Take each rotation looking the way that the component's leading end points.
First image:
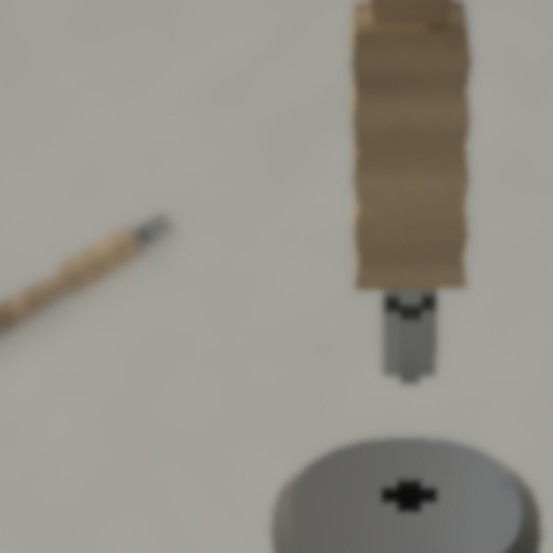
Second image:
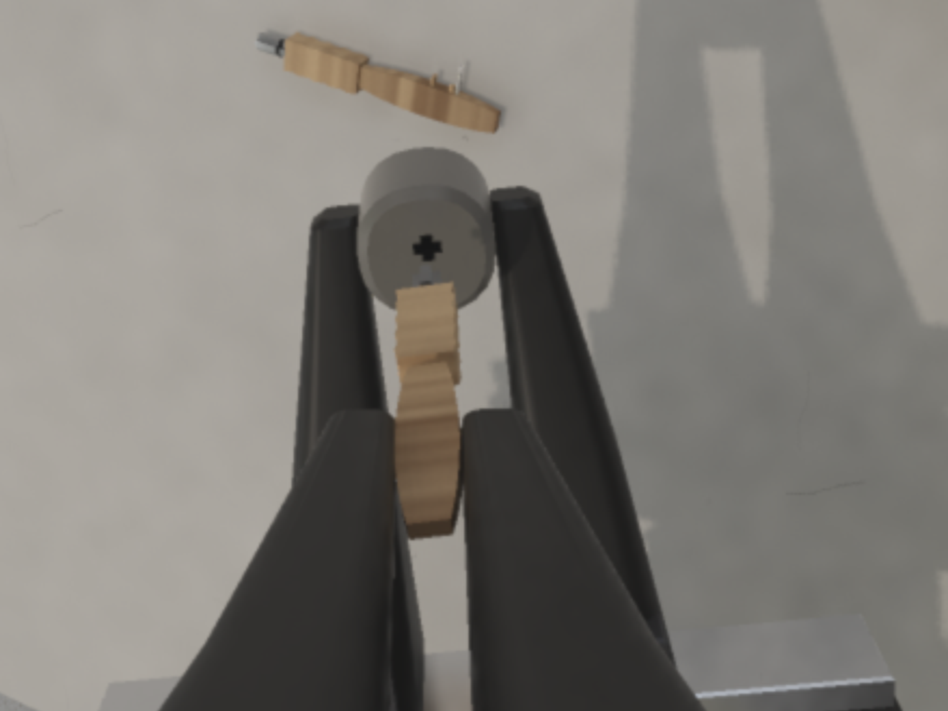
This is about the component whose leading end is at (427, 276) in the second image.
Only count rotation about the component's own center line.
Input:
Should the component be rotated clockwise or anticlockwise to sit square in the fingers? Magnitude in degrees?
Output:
clockwise, 7.9°
